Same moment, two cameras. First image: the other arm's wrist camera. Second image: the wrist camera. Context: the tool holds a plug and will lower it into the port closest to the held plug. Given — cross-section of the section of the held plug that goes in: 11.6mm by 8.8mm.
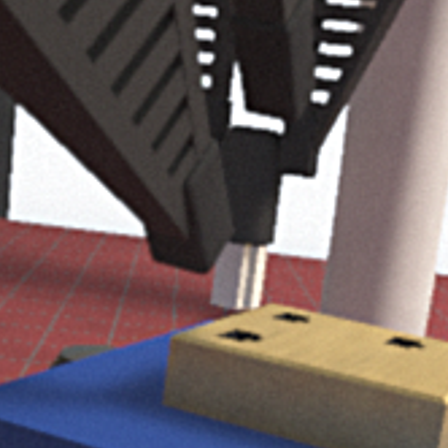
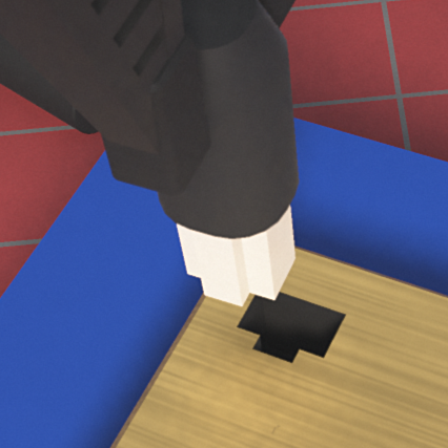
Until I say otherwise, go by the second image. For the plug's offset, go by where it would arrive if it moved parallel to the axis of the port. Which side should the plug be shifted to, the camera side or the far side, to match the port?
The camera side, 3.1 mm.
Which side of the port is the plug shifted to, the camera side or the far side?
The far side, 3.1 mm.
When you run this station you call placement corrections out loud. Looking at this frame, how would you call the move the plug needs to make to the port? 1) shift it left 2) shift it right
2
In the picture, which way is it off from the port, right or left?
left
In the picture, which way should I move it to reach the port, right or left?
right
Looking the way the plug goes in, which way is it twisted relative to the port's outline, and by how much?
Counterclockwise, 2°
